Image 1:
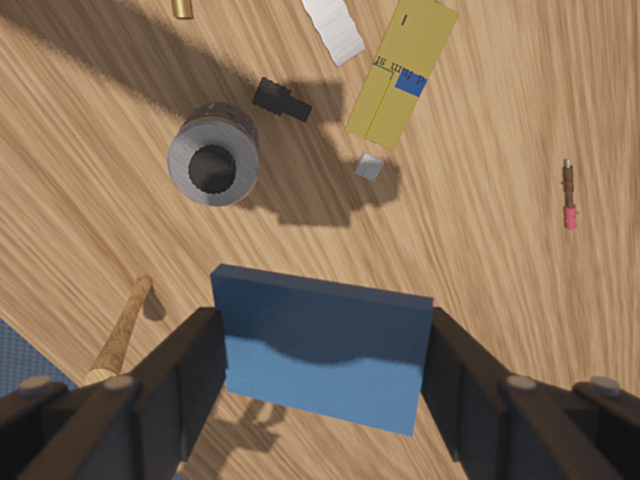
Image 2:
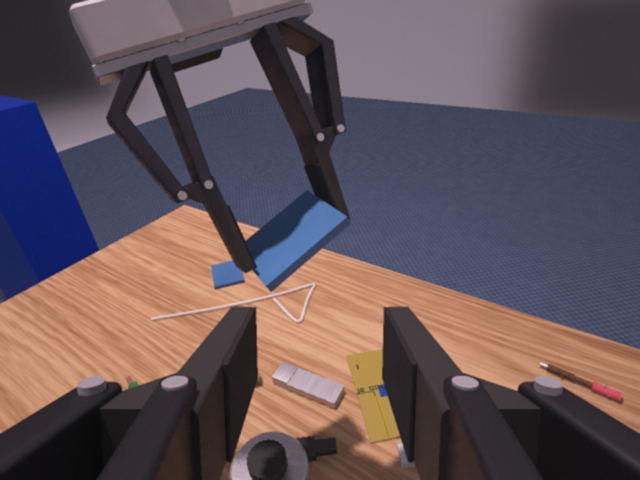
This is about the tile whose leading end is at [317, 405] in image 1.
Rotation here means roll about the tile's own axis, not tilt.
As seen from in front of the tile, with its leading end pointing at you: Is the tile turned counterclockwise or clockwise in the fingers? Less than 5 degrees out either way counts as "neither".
Counterclockwise
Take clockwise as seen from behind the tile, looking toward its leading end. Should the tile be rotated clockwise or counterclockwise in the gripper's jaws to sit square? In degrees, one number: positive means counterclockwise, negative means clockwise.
16
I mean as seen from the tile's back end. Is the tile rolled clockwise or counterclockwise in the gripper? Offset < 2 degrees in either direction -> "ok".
Clockwise
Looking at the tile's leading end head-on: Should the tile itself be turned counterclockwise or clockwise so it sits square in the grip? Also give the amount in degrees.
Clockwise, 16 degrees
